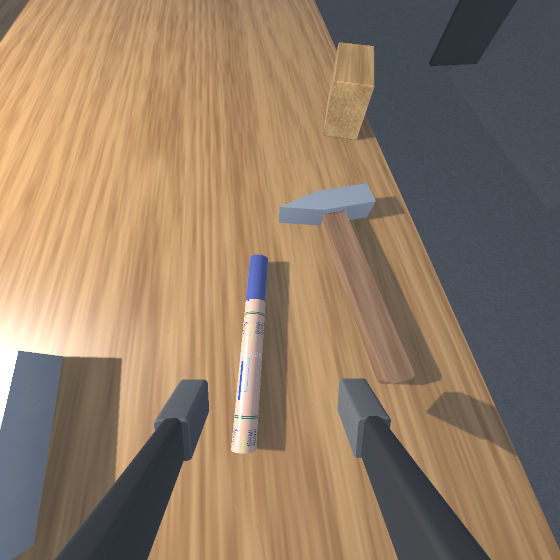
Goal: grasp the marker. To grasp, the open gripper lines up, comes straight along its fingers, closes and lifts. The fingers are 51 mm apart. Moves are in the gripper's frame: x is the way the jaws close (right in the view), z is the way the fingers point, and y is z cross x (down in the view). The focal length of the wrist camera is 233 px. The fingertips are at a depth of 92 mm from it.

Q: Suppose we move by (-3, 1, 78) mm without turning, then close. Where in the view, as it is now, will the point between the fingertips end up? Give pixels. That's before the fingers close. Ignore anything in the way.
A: (270, 324)

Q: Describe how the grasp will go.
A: The fingers miss it, and close on air.
